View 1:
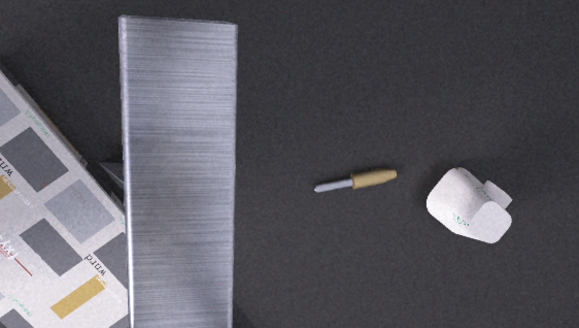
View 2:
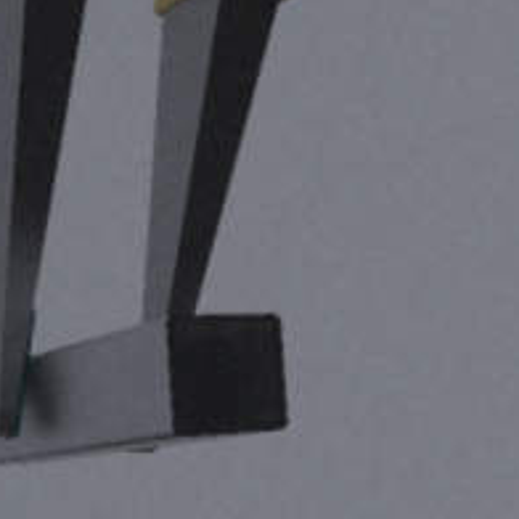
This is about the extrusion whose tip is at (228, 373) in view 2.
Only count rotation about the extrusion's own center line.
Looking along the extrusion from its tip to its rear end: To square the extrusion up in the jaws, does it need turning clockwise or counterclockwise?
Clockwise
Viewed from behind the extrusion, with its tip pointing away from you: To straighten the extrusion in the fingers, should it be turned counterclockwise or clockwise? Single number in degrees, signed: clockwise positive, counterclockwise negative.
-10
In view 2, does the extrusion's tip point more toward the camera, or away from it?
Toward
